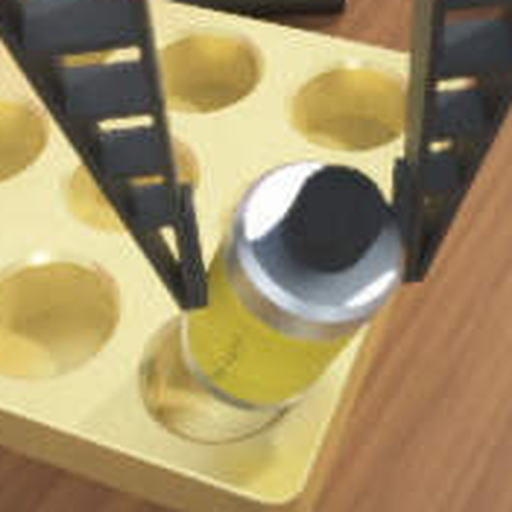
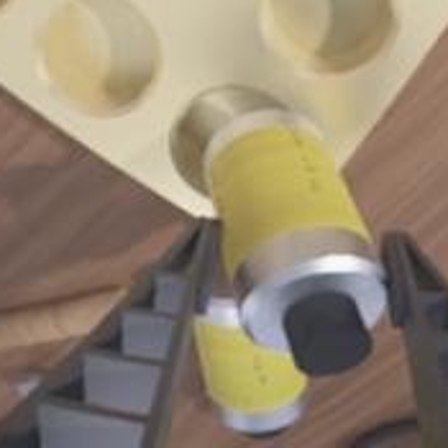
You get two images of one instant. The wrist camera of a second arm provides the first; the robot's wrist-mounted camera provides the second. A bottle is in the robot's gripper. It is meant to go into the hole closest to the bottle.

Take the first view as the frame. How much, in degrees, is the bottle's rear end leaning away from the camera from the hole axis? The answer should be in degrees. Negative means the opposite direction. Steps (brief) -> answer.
Leading end at (250, 344)
50 mm back along its center line: (308, 257)
If it were straight, that would be at (236, 211)
The difference has a component of 45.3 px nearer to the camera
At about 3.83 px/mm, that's 45.3 / 3.83 = 11.8 mm
Its rear end leans asin(11.8 / 50) = 14° that way, so its leading end points further from the camera
Final answer: -14
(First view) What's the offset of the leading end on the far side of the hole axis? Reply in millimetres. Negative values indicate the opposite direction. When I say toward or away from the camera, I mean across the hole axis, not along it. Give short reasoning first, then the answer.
The first view: leading end at (250, 344), hole at (219, 369)
The second view: leading end at (263, 154), hole at (235, 147)
Let g be the gap along the axis, d the offset away from the first view's camera, and s the offset to the right in the first view
s ≈ 8.5 mm
In the first view it looks 4.7 mm out along the axis: 0.53 g + 0.85 d - 0.03 s = 4.7
In the second view it looks 0.2 mm out along the axis: 0.41 g - 0.9 d - 0.13 s = 0.2
Solving: g = 6.7 mm, d = 1.6 mm
Final answer: 1.6
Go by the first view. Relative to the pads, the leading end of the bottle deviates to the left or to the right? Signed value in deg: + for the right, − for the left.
-15
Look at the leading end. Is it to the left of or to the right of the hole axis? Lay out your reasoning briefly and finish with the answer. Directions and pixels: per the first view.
Leading end at (250, 344), hole at (219, 369)
Gap along the axis ≈ 6.8 mm
Pushed straight in, it lands at (252, 359)
Its miss has a component of 34.7 px to the right
Scale that way ≈ 4.09 px/mm
Offset = 34.7 / 4.09 = 8.5 mm
Final answer: right
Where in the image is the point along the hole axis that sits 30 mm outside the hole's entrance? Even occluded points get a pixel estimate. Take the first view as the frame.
(207, 298)
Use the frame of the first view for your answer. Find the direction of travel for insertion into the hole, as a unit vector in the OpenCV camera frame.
[0.05, 0.66, 0.75]
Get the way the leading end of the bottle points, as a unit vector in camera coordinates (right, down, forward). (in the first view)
[-0.24, 0.47, 0.85]
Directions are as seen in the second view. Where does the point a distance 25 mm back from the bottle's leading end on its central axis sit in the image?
(283, 212)
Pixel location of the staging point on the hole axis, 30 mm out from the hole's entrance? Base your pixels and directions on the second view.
(225, 192)
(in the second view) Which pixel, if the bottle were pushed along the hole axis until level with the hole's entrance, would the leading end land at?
(264, 145)
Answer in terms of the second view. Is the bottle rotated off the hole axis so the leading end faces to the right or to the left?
left
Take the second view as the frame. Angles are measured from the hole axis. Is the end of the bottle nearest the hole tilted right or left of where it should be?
left
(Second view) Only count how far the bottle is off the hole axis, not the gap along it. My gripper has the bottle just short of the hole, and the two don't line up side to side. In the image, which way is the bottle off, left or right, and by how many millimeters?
Right, 8.3 mm
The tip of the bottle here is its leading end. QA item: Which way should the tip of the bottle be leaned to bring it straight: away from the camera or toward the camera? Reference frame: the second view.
The tip should be leaned 13° away from the camera.
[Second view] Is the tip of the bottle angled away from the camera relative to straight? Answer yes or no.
no
